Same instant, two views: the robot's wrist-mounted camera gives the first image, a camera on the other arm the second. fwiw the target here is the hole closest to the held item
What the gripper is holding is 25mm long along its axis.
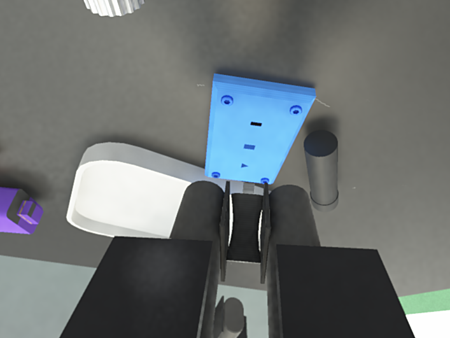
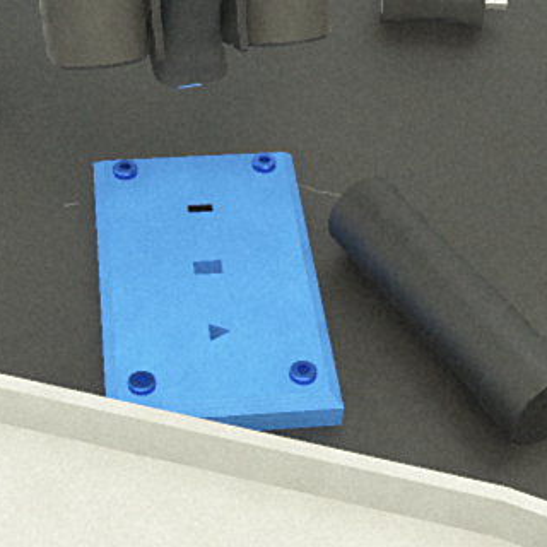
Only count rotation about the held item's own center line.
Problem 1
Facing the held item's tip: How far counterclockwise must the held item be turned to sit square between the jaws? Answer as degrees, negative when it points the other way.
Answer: 0
